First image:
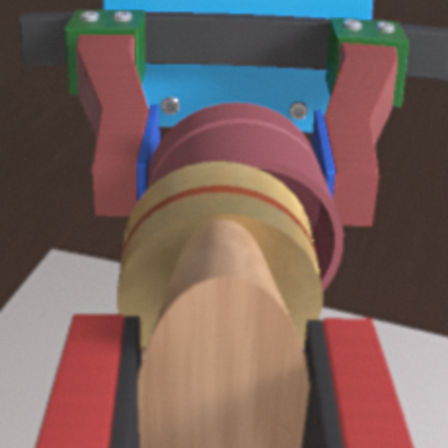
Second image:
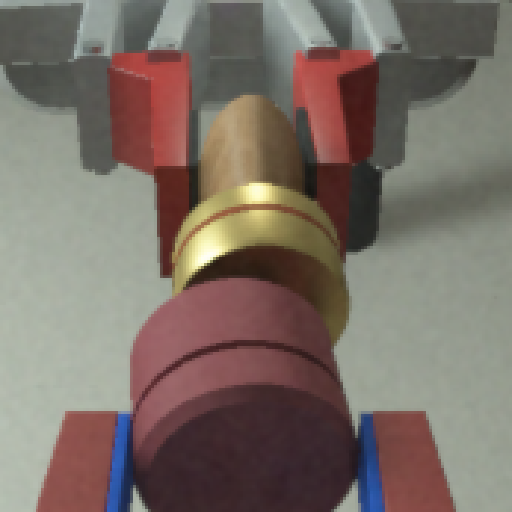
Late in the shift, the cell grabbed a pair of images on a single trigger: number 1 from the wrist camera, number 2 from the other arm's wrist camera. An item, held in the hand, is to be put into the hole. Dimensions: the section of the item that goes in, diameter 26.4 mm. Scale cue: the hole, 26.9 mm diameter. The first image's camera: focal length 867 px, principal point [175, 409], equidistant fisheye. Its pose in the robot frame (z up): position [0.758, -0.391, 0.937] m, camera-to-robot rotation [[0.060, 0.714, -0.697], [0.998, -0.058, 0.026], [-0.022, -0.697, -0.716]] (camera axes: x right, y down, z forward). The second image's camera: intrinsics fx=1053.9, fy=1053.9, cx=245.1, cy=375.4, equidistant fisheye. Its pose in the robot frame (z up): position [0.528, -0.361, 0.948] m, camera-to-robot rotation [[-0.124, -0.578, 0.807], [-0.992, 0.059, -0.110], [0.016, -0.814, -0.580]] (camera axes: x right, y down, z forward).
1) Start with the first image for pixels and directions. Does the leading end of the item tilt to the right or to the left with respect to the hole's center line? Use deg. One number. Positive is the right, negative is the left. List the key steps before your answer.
Leading end at [218, 241]
30 mm back along its center line: [221, 375]
If it were straight, that would be at [238, 375]
The difference has a component of 17.3 px to the left
At about 8.7 px/mm, that's 17.3 / 8.7 = 2.0 mm
Its rear end leans asin(2.0 / 30) = 4° that way, so its leading end points to the right
Final answer: 4
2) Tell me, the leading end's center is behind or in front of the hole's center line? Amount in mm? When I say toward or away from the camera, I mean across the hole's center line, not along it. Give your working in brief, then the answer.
The first image: leading end at [218, 241], hole at [247, 248]
The second image: leading end at [261, 316], hole at [231, 363]
Let g be the gap along the axis, d the offset away from the first image's camera, and s the offset to the right in the first image
s ≈ -4.0 mm
In the first image it looks -1.9 mm out along the axis: 0.53 g + 0.85 d + 0.02 s = -1.9
In the second image it looks 6.0 mm out along the axis: 0.63 g - 0.74 d + 0.23 s = 6.0
Solving: g = 4.9 mm, d = -5.2 mm
Final answer: 5.2 mm in front
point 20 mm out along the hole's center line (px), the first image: [263, 327]
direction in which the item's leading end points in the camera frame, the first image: [0.03, -0.67, 0.74]
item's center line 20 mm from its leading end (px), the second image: [255, 243]
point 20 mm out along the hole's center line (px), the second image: [220, 285]
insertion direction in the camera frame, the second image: [0.10, 0.63, -0.77]
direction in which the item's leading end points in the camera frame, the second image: [0.04, 0.64, -0.77]
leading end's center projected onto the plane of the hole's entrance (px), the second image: [265, 336]
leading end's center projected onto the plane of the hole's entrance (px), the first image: [215, 224]
